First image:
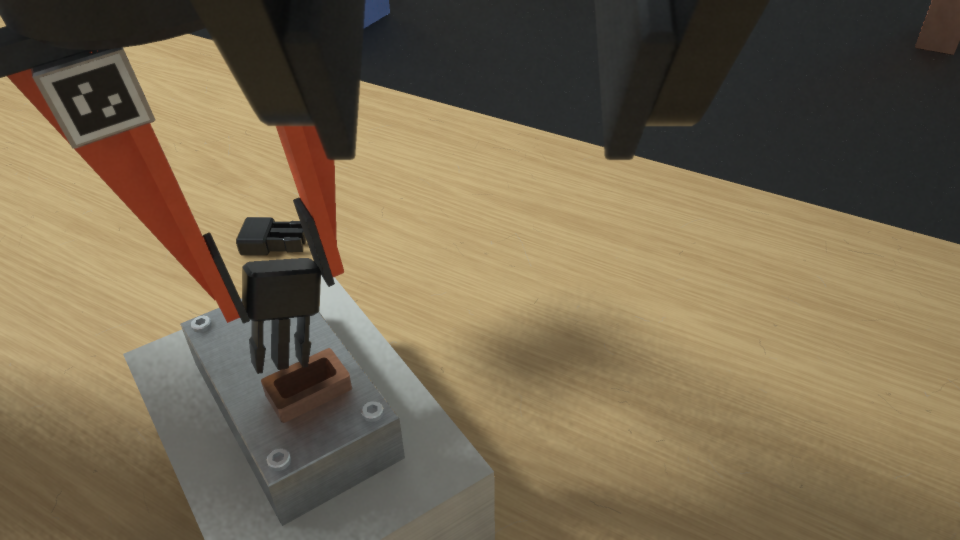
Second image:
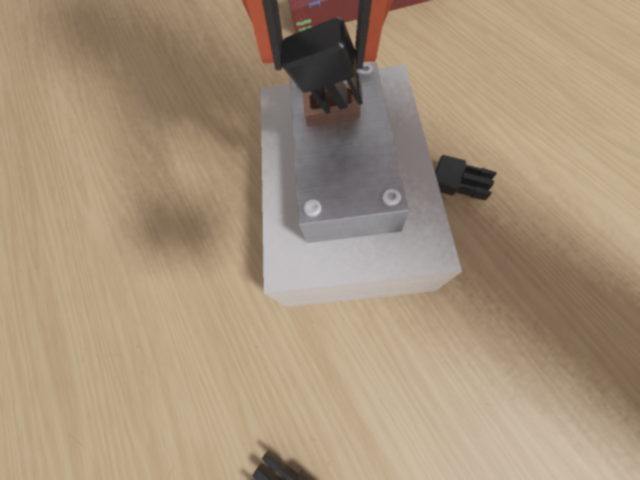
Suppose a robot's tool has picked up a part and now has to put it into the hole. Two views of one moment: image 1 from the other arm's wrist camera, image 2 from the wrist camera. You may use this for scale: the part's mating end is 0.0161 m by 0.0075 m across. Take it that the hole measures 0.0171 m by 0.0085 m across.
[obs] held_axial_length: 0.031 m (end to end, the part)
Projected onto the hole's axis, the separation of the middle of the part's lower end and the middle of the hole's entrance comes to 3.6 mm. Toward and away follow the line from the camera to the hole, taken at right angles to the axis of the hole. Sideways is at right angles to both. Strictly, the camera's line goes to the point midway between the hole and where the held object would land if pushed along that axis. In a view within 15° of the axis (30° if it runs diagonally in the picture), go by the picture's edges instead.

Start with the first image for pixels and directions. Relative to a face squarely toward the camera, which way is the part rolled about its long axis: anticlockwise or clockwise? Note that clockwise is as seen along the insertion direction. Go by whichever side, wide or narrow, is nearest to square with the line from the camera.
Anticlockwise
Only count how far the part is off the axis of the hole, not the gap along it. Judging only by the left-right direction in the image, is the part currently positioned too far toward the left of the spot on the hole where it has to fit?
Yes
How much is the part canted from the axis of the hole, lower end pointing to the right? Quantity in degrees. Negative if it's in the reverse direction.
-14
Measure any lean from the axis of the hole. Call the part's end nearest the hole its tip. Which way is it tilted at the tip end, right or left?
left
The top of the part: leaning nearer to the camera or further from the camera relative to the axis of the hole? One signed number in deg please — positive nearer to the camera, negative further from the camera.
-16
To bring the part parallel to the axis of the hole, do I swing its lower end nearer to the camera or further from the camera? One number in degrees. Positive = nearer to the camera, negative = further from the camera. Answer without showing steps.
-16
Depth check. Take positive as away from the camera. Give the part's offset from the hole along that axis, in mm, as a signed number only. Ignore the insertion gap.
+4.4
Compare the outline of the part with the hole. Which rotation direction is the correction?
Counterclockwise
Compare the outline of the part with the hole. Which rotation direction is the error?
Clockwise
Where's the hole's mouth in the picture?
[305, 377]
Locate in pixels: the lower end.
[279, 364]
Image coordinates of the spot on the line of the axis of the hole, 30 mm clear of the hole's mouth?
[286, 301]
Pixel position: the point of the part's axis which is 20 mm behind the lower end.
[281, 300]
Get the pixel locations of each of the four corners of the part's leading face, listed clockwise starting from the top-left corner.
[250, 361], [300, 355], [308, 366], [257, 373]
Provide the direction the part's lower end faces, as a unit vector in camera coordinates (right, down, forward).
[-0.11, 0.93, 0.35]
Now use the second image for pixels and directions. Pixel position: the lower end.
[343, 99]
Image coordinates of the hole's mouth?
[330, 98]
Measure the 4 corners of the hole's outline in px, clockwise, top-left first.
[308, 94], [350, 87], [353, 103], [310, 110]
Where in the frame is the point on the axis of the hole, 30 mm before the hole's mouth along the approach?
[322, 18]
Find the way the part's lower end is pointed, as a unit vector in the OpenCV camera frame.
[0.39, 0.10, 0.92]
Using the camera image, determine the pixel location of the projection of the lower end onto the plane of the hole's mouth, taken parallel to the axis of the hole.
[344, 107]
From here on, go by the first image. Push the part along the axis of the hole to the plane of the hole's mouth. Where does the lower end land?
[282, 372]
